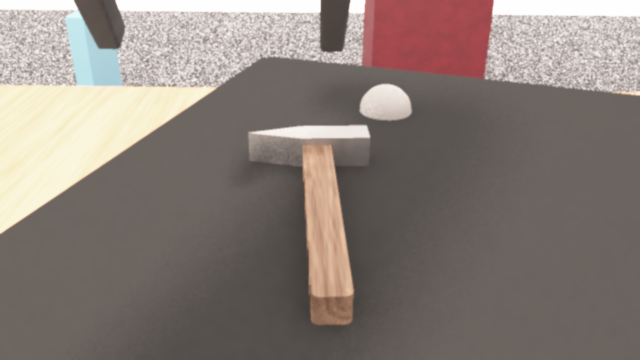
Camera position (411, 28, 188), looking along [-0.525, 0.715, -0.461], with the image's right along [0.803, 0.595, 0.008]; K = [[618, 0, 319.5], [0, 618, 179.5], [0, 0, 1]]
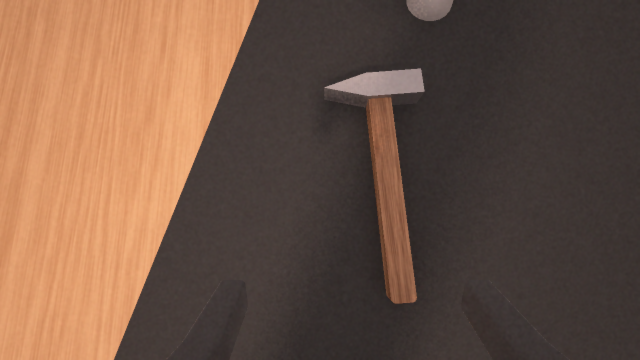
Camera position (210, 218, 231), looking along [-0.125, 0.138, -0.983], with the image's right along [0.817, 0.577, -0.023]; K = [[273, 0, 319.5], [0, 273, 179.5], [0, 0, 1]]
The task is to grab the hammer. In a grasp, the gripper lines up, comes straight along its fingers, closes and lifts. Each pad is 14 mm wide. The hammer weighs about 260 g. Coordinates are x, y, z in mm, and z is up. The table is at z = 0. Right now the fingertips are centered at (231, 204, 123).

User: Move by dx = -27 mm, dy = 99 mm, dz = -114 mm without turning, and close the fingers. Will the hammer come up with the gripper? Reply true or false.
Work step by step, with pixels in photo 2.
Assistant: Open fingertips: (332, 144) and (427, 143)
Their height above the table: 9 mm
Way in: clear.
The fingers overlap it by 12 mm from their tips.
Width at the pads: 18 mm
Once gripped, the pads press on it head-on.
Weight: about 260 g
Center of mass: (381, 101)
The pads can hold that.
Answer: true

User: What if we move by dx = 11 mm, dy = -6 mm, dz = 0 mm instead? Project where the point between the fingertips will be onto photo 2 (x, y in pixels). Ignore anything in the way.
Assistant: (368, 328)
